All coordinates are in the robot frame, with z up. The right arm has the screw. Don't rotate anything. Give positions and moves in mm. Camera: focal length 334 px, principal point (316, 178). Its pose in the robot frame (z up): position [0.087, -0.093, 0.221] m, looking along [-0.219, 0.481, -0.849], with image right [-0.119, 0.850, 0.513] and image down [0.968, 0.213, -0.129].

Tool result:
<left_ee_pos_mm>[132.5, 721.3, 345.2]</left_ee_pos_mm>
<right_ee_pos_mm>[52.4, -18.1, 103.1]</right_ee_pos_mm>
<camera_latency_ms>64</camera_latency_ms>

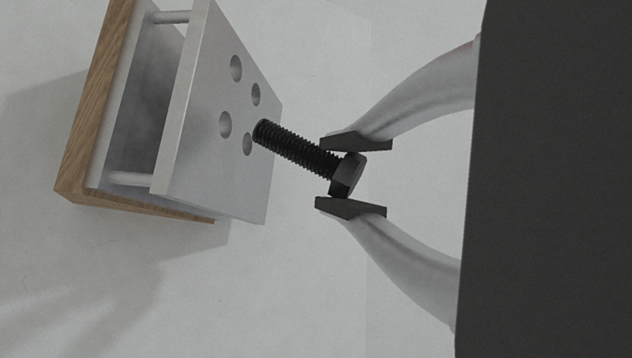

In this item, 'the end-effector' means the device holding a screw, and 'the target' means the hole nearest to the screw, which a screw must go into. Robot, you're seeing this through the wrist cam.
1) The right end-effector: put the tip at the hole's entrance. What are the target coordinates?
[51.5, -30.8, 93.8]
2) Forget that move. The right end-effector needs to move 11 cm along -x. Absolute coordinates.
[-57.6, -18.1, 103.1]
